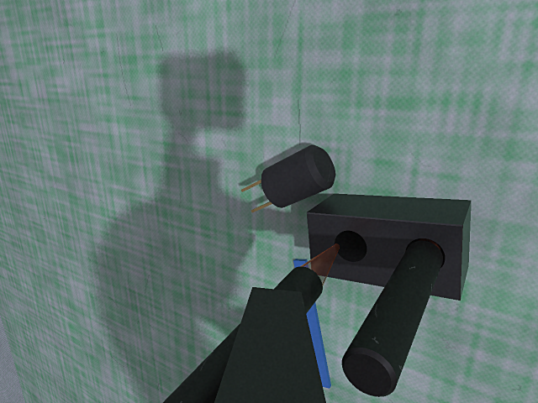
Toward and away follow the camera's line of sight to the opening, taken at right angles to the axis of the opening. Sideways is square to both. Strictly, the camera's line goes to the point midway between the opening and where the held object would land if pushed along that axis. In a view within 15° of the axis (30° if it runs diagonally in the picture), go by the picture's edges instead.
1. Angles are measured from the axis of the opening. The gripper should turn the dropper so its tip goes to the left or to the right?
So the tip goes to the right.

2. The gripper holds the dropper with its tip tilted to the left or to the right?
The tip is tilted to the left.

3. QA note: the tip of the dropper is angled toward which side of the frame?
Left

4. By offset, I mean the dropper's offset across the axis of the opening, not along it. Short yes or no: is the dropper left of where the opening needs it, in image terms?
Yes
